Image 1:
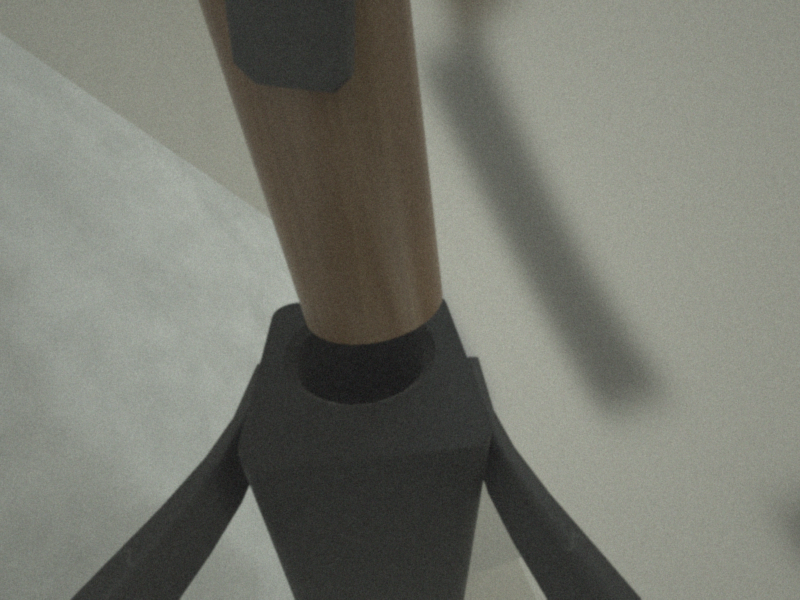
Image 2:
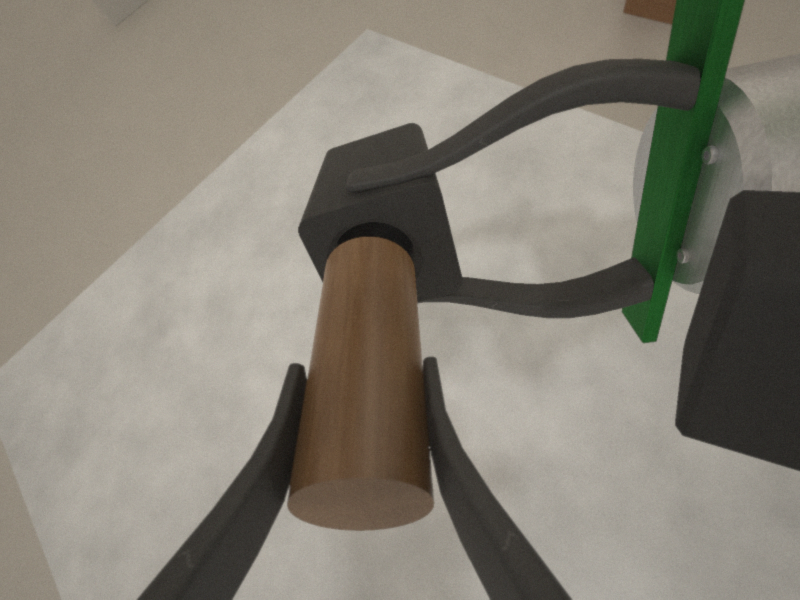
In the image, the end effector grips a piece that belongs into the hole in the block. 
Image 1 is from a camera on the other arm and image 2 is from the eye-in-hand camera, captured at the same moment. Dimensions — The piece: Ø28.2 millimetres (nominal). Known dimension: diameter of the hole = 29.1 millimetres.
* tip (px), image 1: (373, 300)
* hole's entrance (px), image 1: (360, 347)
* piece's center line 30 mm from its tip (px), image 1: (340, 148)
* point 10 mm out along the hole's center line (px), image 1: (356, 310)
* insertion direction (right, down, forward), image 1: [0.02, 0.83, 0.55]
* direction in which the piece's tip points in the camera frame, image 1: [0.15, 0.84, 0.52]
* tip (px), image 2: (370, 273)
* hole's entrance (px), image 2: (374, 263)
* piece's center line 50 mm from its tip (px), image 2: (365, 415)
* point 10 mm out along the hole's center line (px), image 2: (374, 278)
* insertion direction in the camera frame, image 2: [-0.03, -0.60, 0.80]
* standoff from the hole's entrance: 12.0 mm
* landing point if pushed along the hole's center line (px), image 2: (371, 254)
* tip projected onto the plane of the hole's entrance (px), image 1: (376, 345)
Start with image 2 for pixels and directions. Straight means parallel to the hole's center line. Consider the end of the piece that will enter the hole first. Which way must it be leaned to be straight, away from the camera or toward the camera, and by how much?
Away from the camera, 8°
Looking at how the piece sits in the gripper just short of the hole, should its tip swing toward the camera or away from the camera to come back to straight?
Its tip should swing 8° away from the camera.
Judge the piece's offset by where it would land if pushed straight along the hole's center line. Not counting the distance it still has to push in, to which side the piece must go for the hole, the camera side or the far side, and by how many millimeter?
To the far side, 3.3 mm.
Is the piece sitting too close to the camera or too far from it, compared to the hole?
Too close
